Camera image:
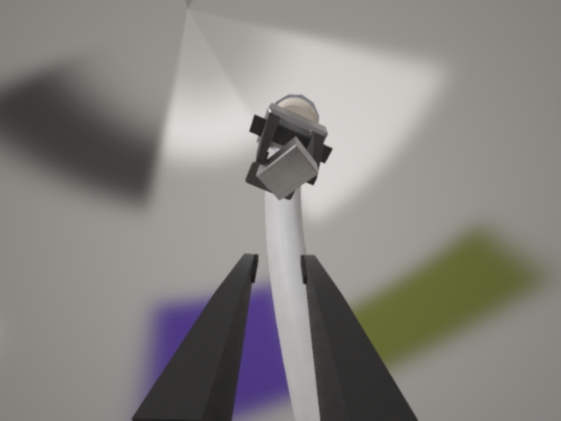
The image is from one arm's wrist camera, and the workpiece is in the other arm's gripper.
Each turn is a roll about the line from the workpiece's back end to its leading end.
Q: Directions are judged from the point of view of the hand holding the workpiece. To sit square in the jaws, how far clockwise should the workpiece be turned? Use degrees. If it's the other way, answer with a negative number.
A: +29
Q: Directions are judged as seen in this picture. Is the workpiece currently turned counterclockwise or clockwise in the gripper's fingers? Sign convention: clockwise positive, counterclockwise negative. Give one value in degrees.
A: +29
